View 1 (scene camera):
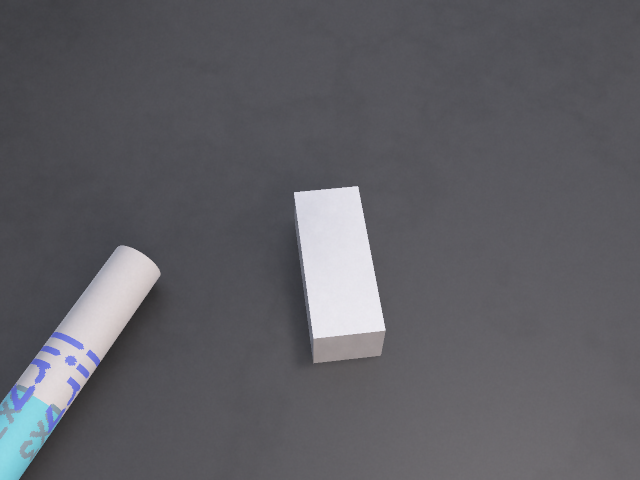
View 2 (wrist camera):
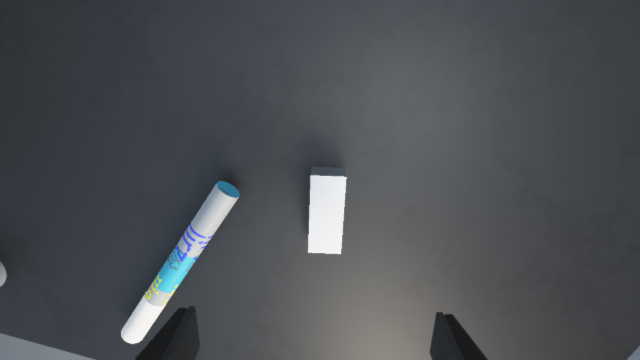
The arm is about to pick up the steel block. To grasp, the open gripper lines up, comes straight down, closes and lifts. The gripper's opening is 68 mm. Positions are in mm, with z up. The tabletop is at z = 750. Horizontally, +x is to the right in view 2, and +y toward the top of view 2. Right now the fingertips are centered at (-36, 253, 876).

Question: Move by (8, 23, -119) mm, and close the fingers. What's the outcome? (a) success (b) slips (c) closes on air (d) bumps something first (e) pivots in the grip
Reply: c

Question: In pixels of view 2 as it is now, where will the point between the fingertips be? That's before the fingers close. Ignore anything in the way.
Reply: (333, 148)

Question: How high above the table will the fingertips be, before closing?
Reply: 7 mm

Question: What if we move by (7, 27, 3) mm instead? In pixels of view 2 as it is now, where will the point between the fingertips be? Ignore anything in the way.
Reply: (342, 254)
